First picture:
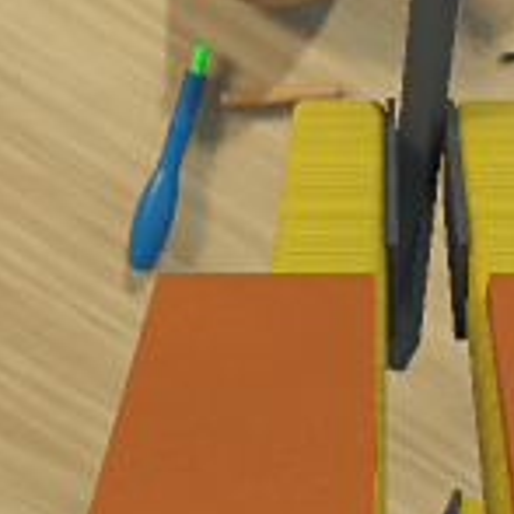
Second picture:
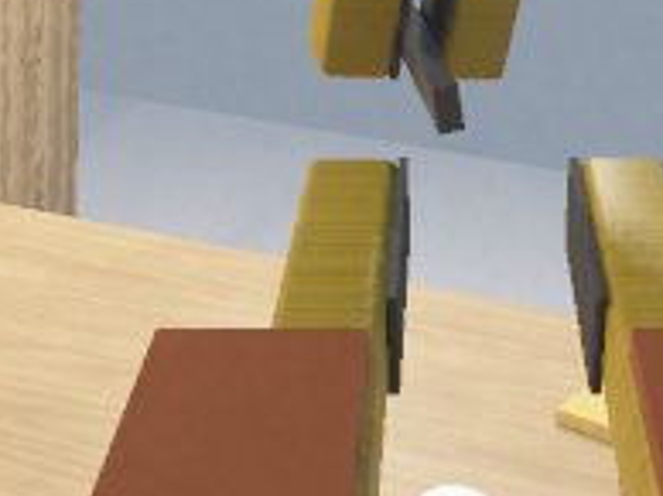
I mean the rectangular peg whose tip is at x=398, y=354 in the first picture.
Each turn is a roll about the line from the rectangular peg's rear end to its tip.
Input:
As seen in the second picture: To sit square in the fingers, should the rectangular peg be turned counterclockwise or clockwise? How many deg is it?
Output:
clockwise, 18.1°
